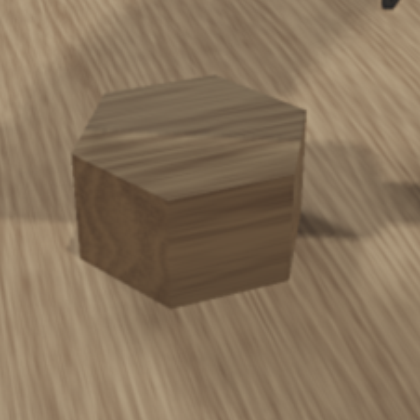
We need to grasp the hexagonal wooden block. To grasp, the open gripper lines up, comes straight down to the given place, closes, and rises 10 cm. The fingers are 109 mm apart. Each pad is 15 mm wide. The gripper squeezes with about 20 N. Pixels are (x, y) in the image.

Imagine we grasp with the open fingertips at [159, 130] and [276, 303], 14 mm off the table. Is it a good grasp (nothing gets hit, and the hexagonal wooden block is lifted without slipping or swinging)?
Yes.
